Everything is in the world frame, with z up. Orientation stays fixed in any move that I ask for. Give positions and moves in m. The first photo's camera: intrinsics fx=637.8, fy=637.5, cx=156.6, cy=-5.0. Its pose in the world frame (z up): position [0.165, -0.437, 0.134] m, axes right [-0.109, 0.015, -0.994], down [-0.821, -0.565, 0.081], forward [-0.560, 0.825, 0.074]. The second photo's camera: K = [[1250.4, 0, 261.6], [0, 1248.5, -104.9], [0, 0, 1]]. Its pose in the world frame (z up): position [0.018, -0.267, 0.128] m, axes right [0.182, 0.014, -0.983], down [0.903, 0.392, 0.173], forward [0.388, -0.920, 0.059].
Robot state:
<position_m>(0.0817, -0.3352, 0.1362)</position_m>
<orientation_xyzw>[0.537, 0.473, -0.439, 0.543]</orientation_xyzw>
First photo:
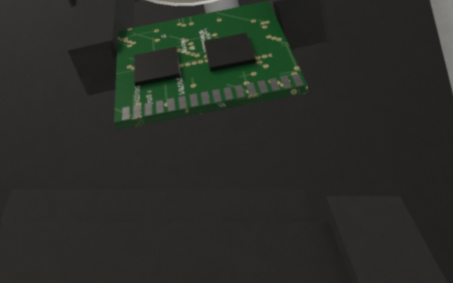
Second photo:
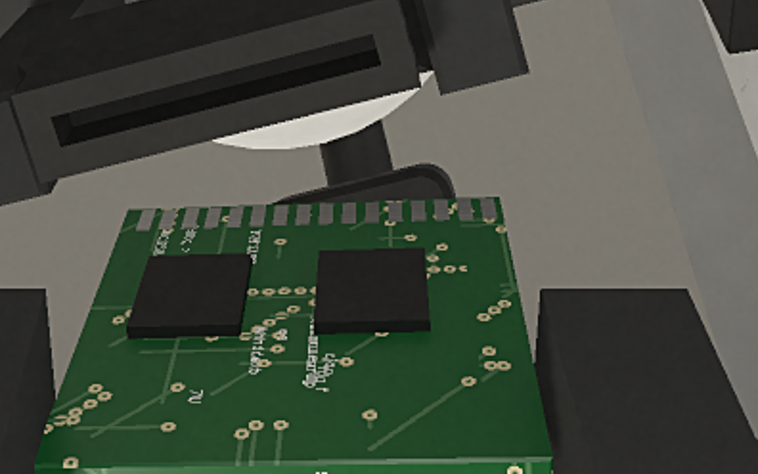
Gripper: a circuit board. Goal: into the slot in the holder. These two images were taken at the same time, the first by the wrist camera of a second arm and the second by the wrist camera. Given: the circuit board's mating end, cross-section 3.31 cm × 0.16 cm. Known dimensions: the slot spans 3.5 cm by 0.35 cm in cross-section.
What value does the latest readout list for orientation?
[0.537, 0.473, -0.439, 0.543]

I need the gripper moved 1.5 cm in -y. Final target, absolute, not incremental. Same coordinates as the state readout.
(0.0817, -0.3502, 0.1362)

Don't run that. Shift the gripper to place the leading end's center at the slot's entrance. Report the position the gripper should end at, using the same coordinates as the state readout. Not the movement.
(0.0800, -0.3551, 0.1452)
